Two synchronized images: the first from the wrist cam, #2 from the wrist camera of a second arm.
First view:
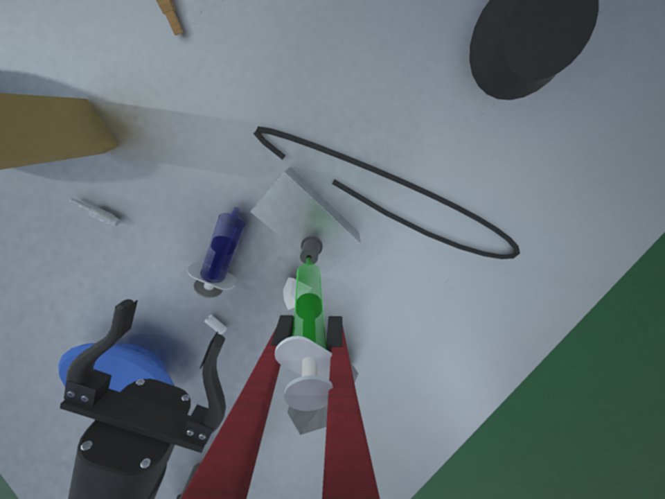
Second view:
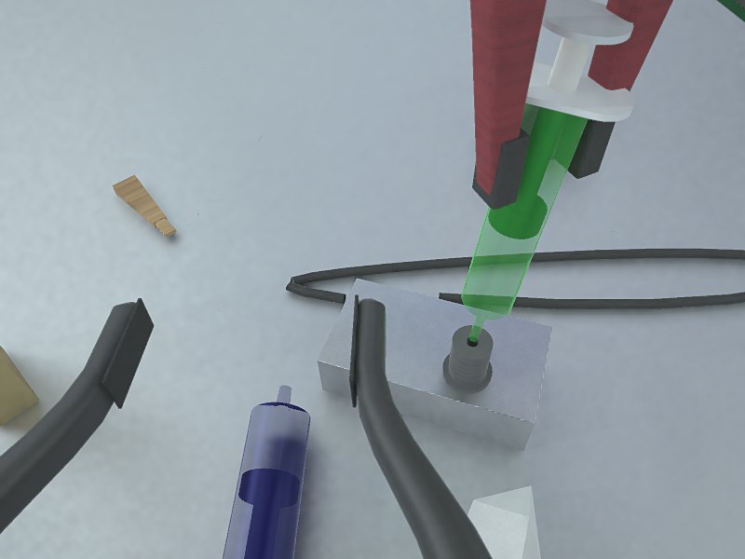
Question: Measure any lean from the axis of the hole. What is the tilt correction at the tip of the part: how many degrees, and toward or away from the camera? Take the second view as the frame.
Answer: 5° away from the camera

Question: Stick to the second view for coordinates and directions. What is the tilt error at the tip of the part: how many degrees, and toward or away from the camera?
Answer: 5° toward the camera

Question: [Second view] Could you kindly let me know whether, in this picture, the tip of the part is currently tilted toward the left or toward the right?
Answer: The tip is tilted toward the left.

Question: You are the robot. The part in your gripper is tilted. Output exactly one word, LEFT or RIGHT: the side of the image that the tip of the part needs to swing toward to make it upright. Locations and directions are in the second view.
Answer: RIGHT
